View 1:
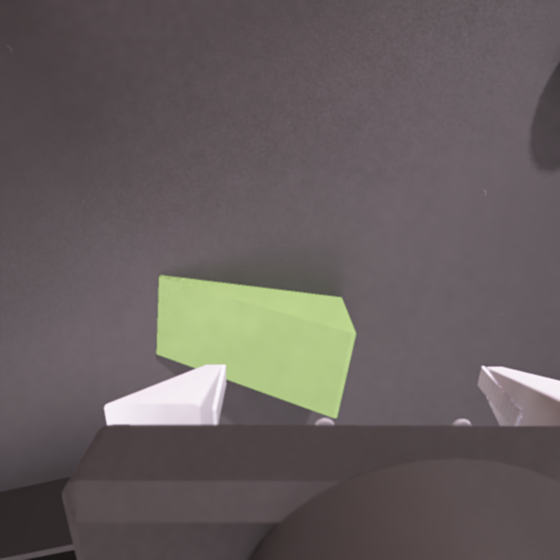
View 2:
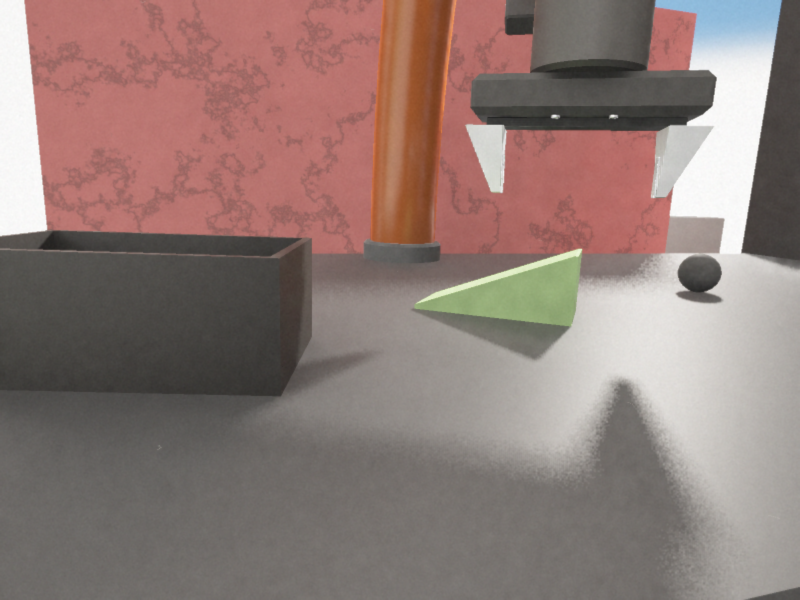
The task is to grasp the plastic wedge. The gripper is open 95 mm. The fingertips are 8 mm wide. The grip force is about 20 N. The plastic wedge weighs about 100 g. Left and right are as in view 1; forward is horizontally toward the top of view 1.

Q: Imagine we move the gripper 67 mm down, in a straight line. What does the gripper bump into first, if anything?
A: The plastic wedge

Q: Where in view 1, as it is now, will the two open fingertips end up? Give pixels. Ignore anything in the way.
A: (240, 302) and (419, 304)

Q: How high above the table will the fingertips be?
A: 11 mm
